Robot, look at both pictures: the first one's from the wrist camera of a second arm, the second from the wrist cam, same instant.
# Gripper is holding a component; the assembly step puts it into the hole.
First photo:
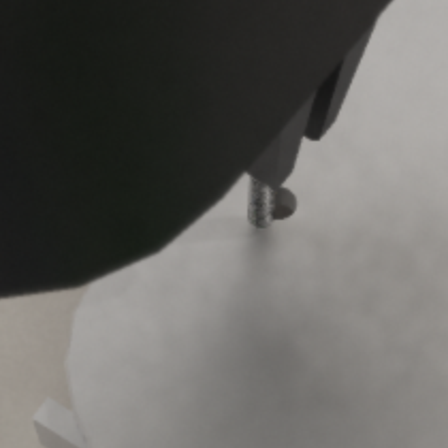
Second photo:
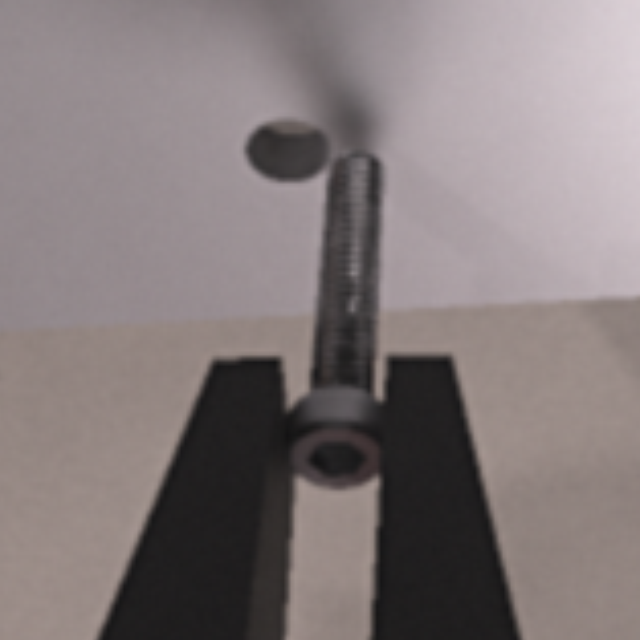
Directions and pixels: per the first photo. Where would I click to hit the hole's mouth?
(277, 203)
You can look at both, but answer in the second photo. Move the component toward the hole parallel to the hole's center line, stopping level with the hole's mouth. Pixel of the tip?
(358, 148)
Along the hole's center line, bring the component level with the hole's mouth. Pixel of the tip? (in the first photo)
(260, 225)
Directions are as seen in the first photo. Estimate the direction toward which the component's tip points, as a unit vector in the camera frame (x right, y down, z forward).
[0.00, 0.40, 0.92]
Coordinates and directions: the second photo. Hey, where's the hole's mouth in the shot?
(288, 151)
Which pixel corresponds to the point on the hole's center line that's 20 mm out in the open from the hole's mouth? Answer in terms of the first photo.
(285, 97)
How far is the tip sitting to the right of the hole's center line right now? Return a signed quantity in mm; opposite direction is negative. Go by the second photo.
4
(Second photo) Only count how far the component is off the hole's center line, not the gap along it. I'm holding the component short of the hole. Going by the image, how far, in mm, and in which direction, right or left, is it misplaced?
4 mm, right
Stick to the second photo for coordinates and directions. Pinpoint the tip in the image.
(356, 169)
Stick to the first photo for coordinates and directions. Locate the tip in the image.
(260, 218)
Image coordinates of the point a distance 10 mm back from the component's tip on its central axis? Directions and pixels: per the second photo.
(346, 317)
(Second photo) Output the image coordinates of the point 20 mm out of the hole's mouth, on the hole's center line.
(256, 464)
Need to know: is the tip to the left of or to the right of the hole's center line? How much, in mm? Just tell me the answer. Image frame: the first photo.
2 mm left
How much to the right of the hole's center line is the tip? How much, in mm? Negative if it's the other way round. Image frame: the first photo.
-2
